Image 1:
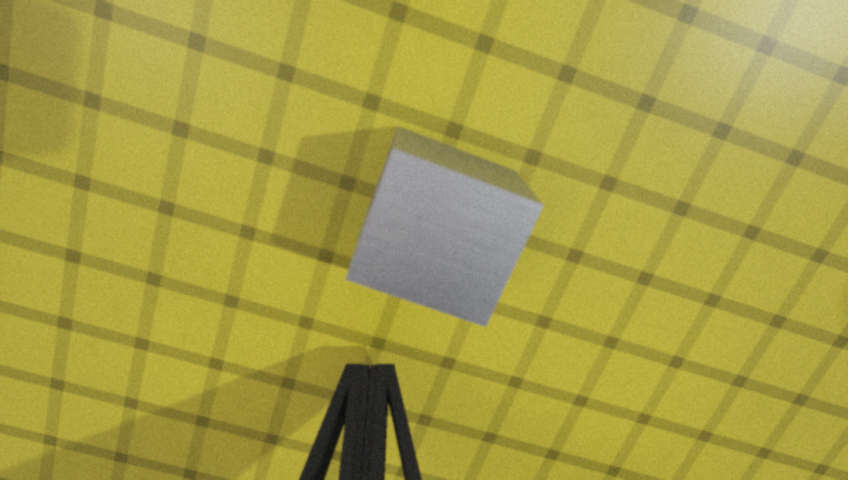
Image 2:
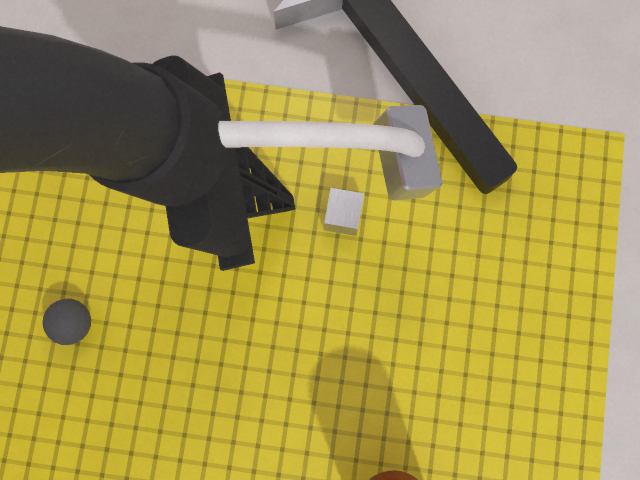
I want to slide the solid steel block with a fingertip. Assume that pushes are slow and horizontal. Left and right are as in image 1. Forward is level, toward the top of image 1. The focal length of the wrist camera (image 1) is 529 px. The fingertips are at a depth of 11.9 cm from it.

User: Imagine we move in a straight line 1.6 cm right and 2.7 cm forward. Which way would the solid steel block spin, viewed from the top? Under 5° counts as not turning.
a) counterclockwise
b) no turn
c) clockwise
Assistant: a

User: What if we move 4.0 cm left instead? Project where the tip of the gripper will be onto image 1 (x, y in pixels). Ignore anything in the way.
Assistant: (194, 375)

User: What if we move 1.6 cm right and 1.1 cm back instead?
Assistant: (439, 414)
